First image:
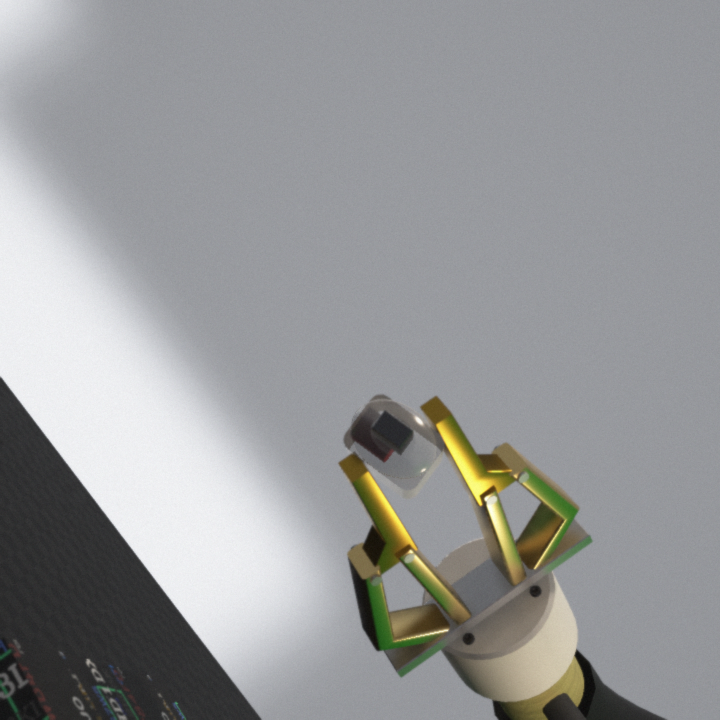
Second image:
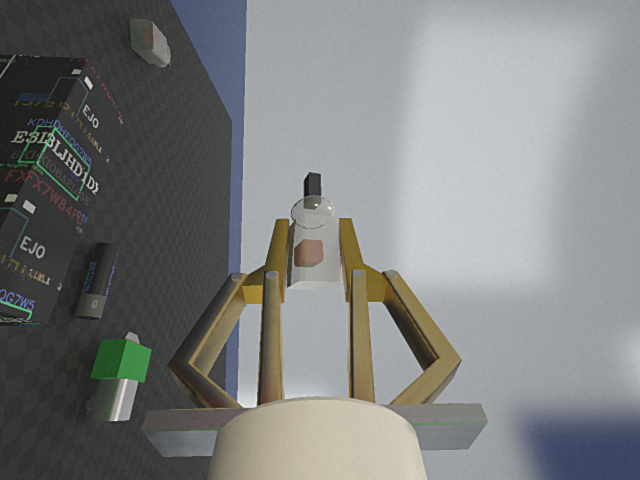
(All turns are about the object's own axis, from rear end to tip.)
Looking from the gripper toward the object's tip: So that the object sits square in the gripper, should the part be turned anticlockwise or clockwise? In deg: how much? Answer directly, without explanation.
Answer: Anticlockwise, 19 deg

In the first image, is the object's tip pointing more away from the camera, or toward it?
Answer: Toward

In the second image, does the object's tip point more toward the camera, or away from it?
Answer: Away
